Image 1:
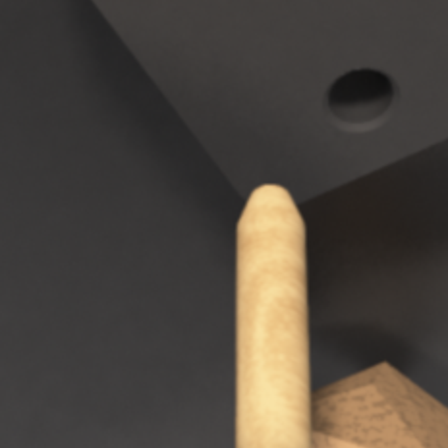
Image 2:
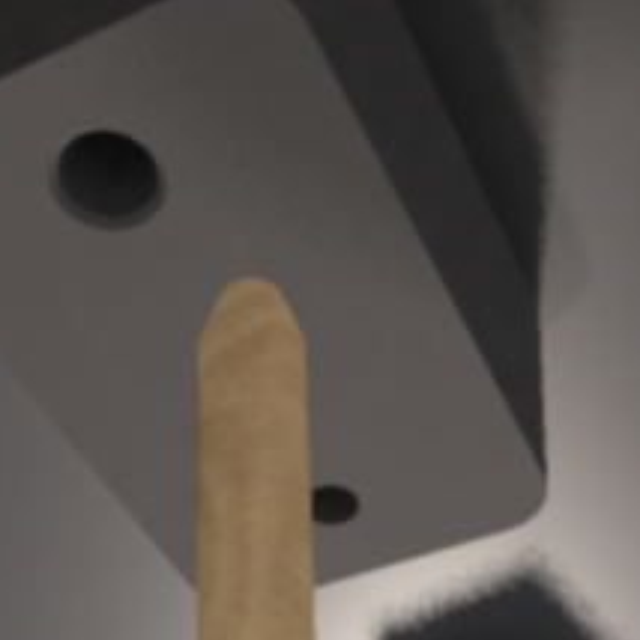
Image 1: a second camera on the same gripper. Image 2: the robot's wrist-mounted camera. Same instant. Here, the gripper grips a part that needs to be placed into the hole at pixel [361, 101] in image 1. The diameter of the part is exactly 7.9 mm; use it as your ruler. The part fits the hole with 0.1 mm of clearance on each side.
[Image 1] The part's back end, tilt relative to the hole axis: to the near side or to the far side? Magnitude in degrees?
2 deg to the near side
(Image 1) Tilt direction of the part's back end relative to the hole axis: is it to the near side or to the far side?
Near side
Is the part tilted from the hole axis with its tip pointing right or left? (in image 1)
Right
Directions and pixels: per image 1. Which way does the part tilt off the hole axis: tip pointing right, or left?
Right
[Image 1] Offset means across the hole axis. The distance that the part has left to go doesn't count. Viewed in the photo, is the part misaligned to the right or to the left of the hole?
Left
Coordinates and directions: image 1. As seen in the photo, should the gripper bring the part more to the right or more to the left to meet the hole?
It should bring it more to the right.
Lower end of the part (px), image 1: (270, 201)
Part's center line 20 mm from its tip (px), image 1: (272, 335)
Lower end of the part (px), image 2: (251, 304)
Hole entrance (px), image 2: (107, 180)
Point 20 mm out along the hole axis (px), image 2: (83, 361)
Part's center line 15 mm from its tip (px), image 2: (253, 457)
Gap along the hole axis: 15 mm
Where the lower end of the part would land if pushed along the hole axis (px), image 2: (259, 174)
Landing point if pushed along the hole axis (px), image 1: (262, 112)
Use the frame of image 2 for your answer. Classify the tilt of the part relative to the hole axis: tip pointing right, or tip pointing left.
Left
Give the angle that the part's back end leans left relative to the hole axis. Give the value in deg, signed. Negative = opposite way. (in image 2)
-3
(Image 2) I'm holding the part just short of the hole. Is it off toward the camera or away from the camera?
It's off toward the camera.
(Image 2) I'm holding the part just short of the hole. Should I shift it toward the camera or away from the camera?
I should shift it away from the camera.
